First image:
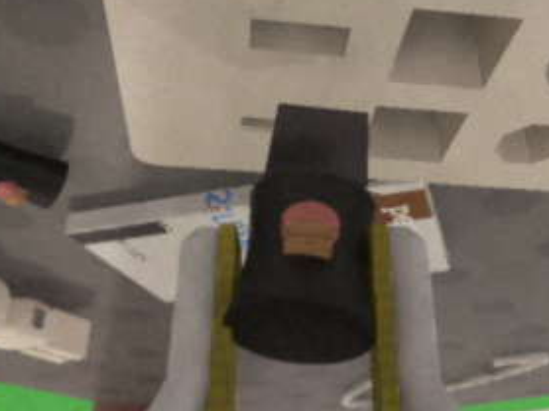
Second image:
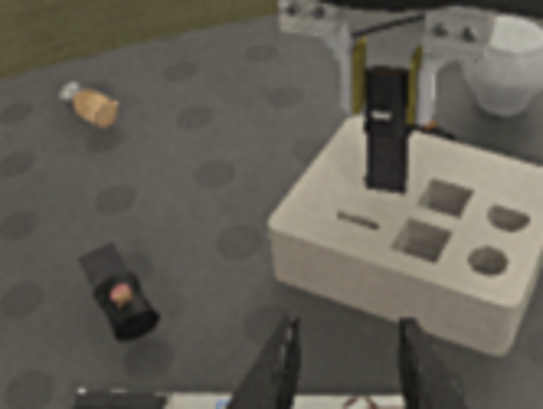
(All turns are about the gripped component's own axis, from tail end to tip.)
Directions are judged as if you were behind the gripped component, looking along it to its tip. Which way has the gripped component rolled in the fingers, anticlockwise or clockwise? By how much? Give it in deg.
4.1° clockwise

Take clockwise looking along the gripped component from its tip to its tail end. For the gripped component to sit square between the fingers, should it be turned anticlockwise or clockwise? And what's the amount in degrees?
4.1° clockwise

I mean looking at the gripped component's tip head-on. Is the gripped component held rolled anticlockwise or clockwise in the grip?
Anticlockwise
